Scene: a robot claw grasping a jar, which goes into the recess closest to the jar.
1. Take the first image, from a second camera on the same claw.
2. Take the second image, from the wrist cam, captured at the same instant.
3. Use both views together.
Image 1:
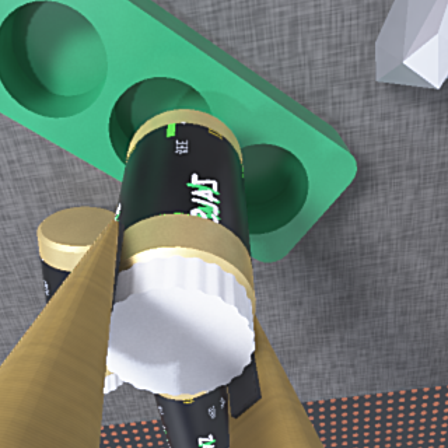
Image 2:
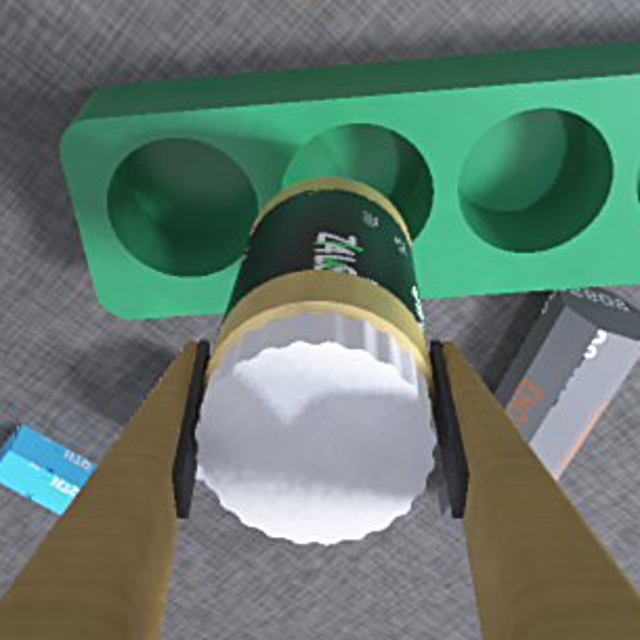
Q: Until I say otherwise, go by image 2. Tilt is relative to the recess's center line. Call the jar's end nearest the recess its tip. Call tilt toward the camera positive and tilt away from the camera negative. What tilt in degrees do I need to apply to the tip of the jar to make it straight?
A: +7°
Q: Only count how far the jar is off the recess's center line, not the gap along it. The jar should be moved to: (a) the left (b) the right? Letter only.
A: b
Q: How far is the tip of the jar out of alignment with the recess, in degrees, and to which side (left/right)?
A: 2 degrees, right
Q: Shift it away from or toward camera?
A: Toward
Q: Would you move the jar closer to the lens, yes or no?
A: Yes
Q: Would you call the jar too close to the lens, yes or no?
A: No
